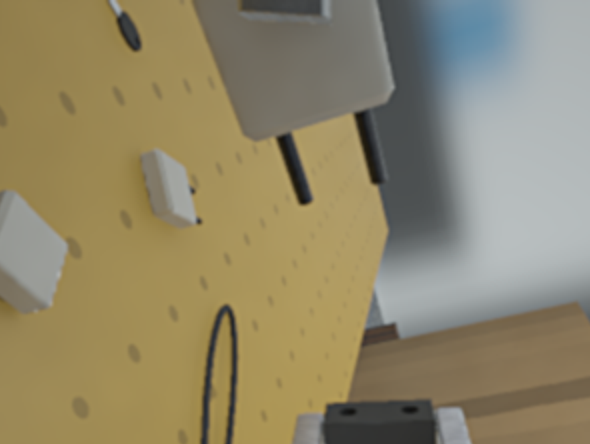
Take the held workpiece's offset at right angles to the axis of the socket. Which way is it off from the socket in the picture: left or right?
Left
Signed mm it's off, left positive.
7 mm
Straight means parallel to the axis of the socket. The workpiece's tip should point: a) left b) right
a
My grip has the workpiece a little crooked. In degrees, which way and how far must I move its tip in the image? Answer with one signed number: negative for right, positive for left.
13°
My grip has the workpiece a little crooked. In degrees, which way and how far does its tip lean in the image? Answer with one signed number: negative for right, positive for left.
-13°
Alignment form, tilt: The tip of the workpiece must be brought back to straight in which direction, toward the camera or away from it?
The tip must be brought back 10° toward the camera.
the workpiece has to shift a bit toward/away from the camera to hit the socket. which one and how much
toward, 3 mm
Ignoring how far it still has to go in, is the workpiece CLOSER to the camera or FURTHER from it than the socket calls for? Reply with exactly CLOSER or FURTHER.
FURTHER
